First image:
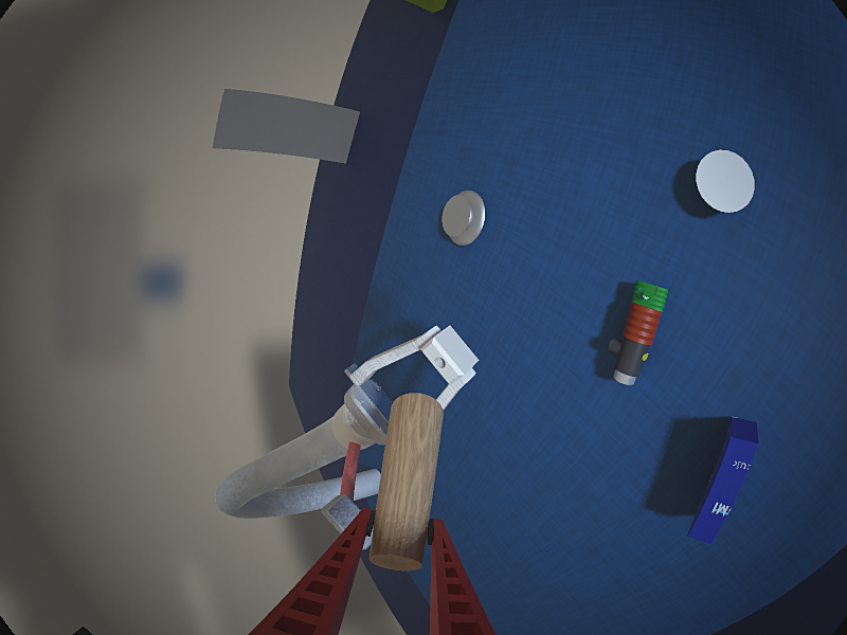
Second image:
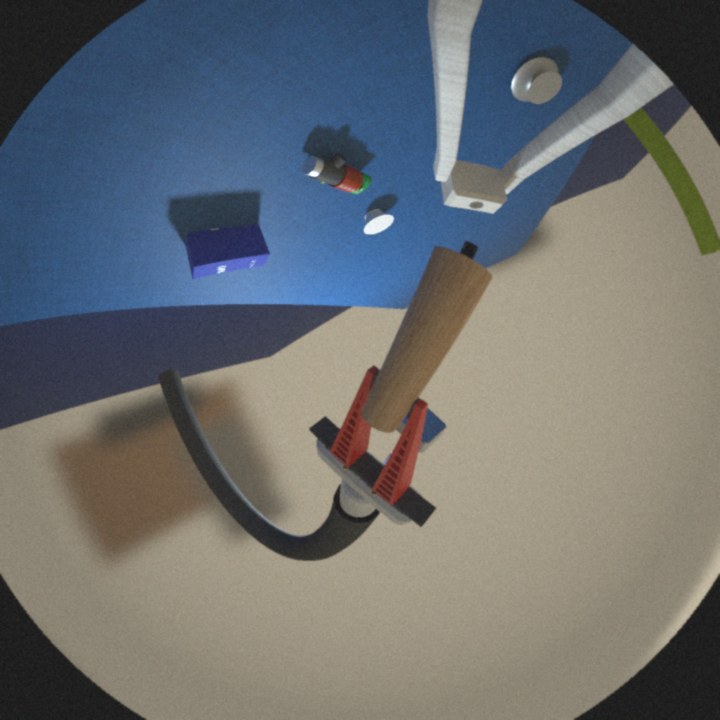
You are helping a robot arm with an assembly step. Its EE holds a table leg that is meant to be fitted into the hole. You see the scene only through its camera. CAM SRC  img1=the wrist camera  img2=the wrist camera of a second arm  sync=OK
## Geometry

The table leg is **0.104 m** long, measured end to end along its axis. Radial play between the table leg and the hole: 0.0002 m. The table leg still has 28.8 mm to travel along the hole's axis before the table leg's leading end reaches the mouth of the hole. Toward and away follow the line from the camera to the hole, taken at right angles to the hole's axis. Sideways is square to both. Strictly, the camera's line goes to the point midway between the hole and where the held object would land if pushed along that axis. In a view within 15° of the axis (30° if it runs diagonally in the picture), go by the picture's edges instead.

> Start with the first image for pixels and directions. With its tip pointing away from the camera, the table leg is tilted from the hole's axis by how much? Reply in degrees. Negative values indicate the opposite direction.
16

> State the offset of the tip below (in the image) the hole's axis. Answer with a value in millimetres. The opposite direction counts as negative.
9.6

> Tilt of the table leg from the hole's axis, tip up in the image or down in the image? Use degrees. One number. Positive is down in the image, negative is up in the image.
-25

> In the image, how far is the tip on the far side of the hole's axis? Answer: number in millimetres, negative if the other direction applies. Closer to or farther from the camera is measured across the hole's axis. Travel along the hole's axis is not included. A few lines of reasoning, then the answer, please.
The first image: tip at (418, 401), hole at (440, 362)
The second image: tip at (471, 244), hole at (476, 205)
Let g be the gap along the axis, d the offset away from the first image's camera, and s the offset downward in the first image
s ≈ 9.6 mm
In the first image it looks 26.0 mm out along the axis: 0.69 g + 0.72 d - 0.02 s = 26.0
In the second image it looks 19.1 mm out along the axis: 0.87 g - 0.45 d - 0.21 s = 19.1
Solving: g = 28.8 mm, d = 8.8 mm
Answer: 8.8

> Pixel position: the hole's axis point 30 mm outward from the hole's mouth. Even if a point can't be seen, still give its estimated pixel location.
(414, 384)

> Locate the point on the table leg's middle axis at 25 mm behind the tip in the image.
(414, 430)

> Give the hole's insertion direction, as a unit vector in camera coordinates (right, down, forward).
[0.56, -0.35, 0.75]

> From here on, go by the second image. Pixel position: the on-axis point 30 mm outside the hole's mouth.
(483, 254)

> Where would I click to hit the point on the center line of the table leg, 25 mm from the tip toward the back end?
(450, 288)

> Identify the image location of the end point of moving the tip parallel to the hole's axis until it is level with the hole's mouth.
(465, 195)

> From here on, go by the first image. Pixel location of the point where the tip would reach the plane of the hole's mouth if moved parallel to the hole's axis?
(442, 379)
